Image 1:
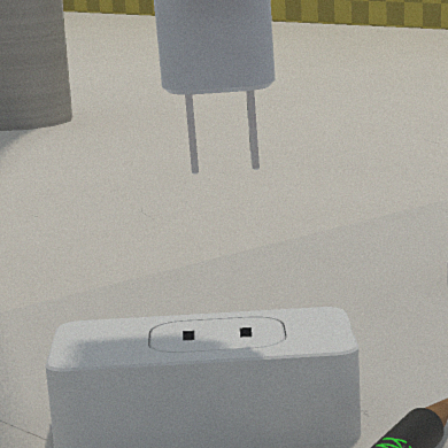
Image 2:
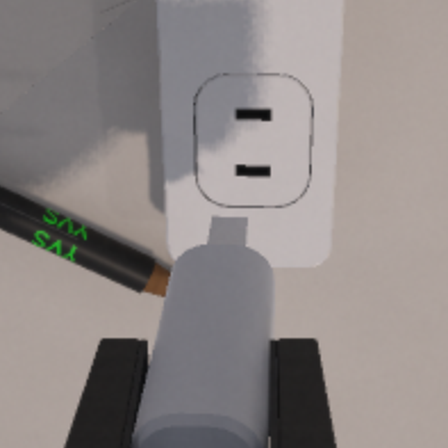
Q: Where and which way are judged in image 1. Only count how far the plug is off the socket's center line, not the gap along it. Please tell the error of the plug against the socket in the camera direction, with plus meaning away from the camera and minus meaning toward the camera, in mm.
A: -3.6 mm
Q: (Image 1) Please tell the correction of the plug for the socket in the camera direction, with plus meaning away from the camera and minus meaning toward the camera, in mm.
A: +3.6 mm
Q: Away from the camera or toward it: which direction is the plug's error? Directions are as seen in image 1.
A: Toward the camera.
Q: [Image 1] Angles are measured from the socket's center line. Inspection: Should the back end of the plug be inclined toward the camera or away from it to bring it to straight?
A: The back end should be inclined 2° away from the camera.
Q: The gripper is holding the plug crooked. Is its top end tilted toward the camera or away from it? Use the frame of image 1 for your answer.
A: toward
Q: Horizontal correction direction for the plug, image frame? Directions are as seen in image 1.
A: left
